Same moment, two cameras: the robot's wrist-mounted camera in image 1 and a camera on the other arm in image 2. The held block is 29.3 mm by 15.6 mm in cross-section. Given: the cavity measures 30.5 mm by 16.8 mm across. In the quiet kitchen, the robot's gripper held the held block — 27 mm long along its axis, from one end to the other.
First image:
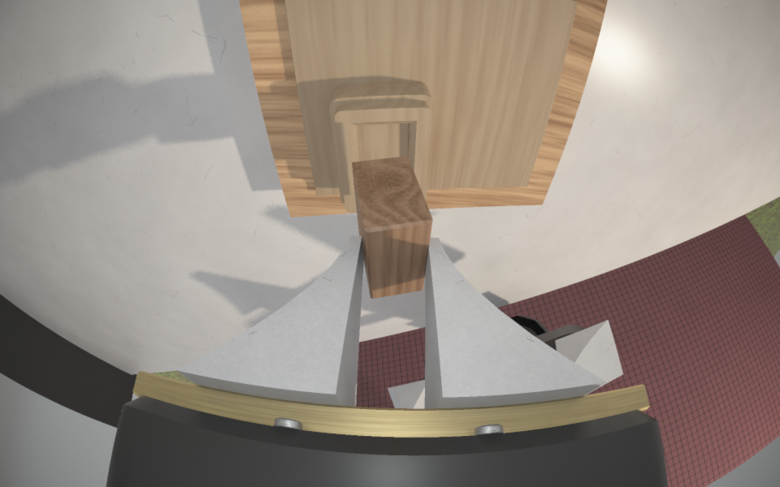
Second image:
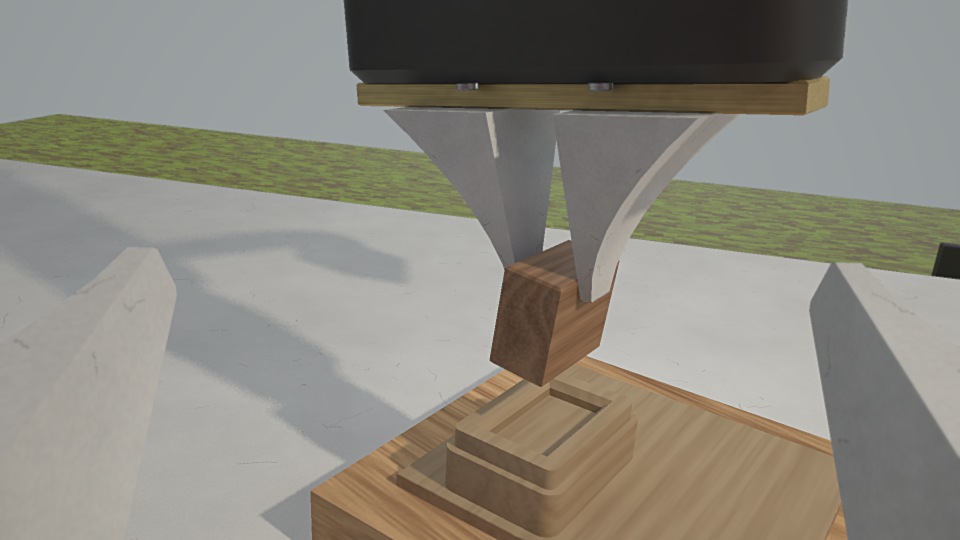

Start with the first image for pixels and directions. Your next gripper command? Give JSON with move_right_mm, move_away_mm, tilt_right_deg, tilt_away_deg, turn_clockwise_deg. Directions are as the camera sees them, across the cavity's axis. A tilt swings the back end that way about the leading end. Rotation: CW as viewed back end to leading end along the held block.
{"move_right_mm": 2.1, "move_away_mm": 0.2, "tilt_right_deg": -6, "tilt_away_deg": 0, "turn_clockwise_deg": 0}
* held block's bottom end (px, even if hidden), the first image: (380, 196)
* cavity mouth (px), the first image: (384, 165)
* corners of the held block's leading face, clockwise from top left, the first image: (354, 162), (404, 156), (402, 224), (360, 230)
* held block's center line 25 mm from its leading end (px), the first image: (397, 260)
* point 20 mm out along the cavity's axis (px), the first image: (388, 205)
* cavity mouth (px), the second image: (547, 412)
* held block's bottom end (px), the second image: (545, 355)
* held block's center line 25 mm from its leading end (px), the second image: (563, 267)
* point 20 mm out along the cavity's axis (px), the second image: (554, 344)
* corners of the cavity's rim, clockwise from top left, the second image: (488, 425), (550, 381), (603, 401), (544, 449)
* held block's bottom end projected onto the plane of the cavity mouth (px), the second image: (541, 410)
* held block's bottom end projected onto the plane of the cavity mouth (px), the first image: (378, 165)
